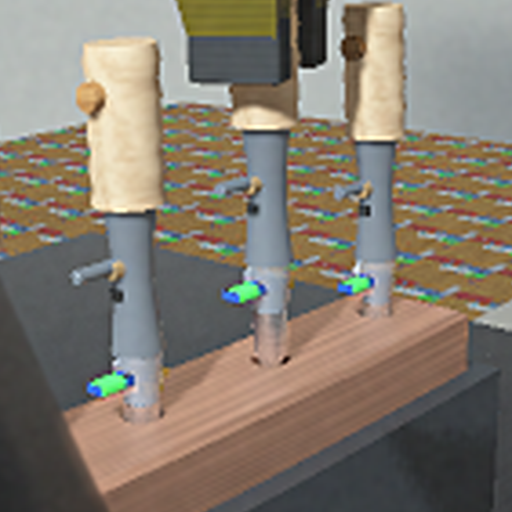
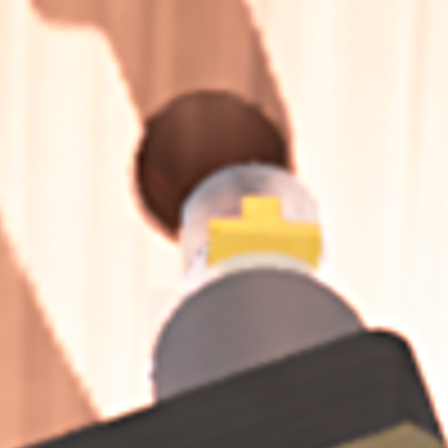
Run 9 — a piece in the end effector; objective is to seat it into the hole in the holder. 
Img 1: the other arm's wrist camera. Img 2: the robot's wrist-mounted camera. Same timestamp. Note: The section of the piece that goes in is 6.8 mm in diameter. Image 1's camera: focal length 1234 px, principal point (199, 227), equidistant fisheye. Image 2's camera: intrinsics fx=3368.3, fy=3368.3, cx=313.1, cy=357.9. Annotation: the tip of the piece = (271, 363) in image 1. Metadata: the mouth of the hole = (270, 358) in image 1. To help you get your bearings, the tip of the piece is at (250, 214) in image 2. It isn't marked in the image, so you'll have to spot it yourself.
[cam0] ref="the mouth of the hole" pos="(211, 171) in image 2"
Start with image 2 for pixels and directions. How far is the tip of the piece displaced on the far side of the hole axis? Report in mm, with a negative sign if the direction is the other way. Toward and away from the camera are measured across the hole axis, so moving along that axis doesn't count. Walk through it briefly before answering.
Image 2: tip at (250, 214), hole at (211, 171)
Image 1: tip at (271, 363), hole at (270, 358)
Let g be the gap along the axis, d the offset away from image 2's camera, and s the offset to the right in image 2
s ≈ 1.7 mm
In image 2 it looks 2.1 mm out along the axis: 0.3 g + 0.95 d - 0.02 s = 2.1
In image 1 it looks -0.9 mm out along the axis: 0.93 g - 0.3 d - 0.22 s = -0.9
Solving: g = 0.1 mm, d = 2.2 mm
=> 2.2

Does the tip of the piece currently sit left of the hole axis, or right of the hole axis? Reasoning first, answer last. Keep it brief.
Tip at (250, 214), hole at (211, 171)
Gap along the axis ≈ 0.2 mm
Pushed straight in, it lands at (250, 213)
Its miss has a component of 36.3 px right
Scale that way ≈ 21.01 px/mm
Offset = 36.3 / 21.01 = 1.7 mm
=> Right

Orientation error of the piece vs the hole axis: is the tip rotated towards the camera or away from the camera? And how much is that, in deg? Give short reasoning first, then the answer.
Tip at (250, 214)
10 mm back along its center line: (256, 283)
If it were straight, that would be at (256, 284)
The difference has a component of 0.7 px towards the camera
At about 20.98 px/mm, that's 0.7 / 20.98 = 0.0 mm
Its rear end leans asin(0.0 / 10) = 0° that way
=> 0°
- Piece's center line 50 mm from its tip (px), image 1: (265, 117)
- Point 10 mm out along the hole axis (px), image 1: (269, 312)
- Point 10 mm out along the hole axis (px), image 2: (214, 239)
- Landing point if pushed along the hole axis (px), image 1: (271, 364)
